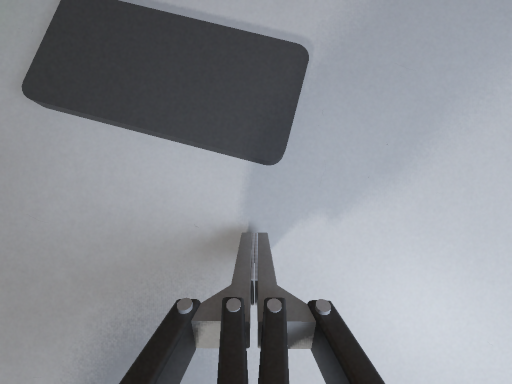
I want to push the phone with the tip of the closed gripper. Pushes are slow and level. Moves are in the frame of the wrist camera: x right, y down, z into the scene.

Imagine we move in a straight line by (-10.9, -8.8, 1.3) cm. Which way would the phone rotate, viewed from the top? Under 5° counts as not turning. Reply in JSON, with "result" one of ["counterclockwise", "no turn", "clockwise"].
{"result": "clockwise"}
